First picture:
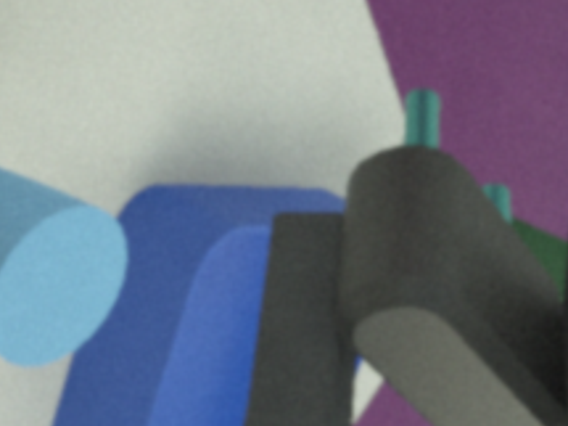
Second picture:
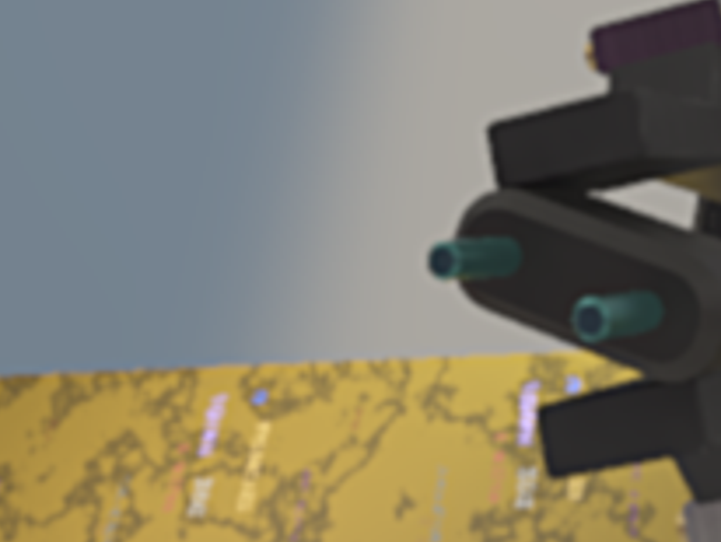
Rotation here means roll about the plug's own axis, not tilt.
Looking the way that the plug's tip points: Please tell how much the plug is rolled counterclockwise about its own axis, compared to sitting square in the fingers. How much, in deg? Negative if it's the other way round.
30

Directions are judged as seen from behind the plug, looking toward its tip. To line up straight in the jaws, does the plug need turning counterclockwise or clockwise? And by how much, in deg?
clockwise, 30 degrees

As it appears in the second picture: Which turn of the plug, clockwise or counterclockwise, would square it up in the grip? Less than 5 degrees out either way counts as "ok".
counterclockwise

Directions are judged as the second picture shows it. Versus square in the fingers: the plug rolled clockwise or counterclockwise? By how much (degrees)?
clockwise, 30 degrees
